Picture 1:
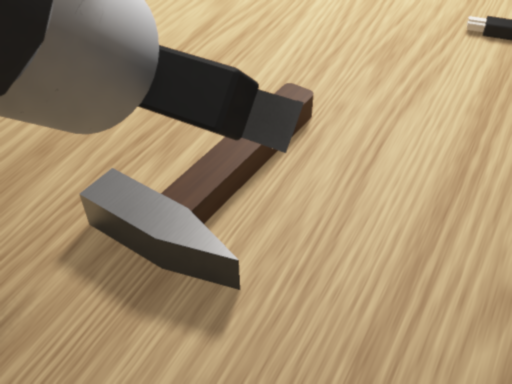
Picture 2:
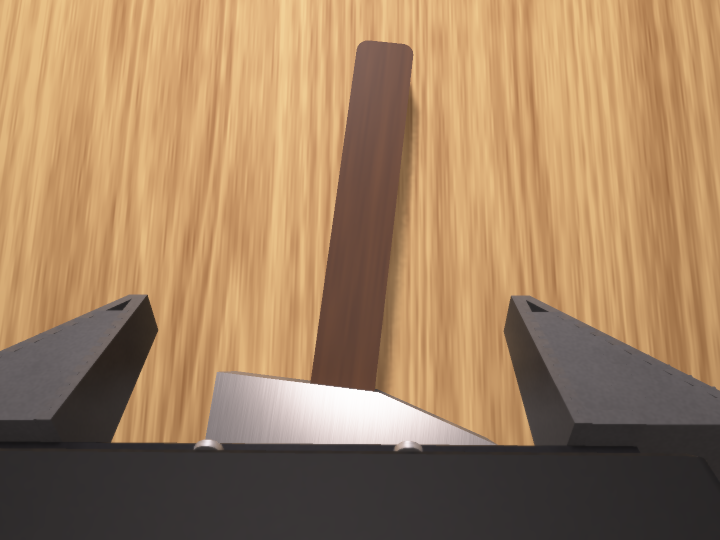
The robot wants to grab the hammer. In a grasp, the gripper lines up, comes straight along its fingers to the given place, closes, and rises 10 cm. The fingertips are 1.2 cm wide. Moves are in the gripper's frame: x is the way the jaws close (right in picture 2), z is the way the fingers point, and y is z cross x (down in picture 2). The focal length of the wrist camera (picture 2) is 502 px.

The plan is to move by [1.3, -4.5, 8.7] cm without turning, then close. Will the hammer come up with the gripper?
No.
